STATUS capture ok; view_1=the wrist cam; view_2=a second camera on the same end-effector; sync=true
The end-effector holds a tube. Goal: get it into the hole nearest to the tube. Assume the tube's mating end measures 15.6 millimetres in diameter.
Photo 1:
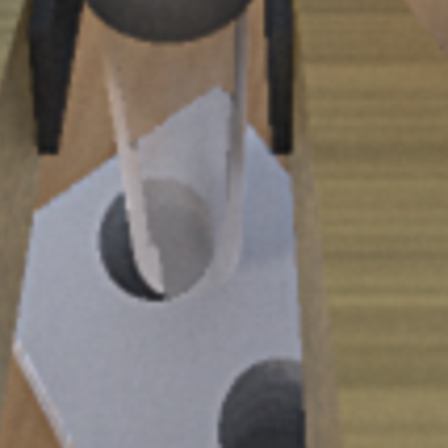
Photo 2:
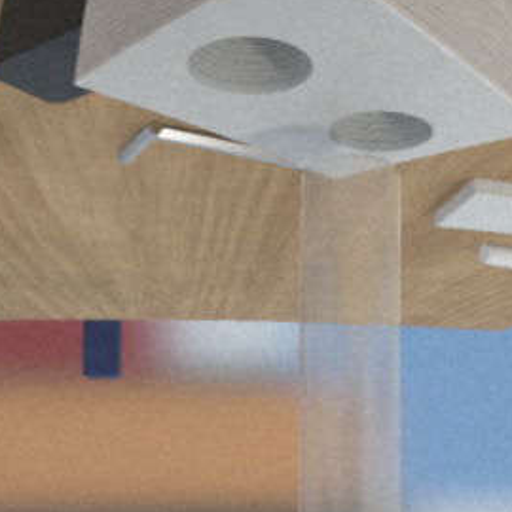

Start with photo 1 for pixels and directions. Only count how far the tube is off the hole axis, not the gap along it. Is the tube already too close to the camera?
Yes

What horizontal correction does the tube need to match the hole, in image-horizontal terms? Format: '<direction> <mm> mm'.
left 4 mm
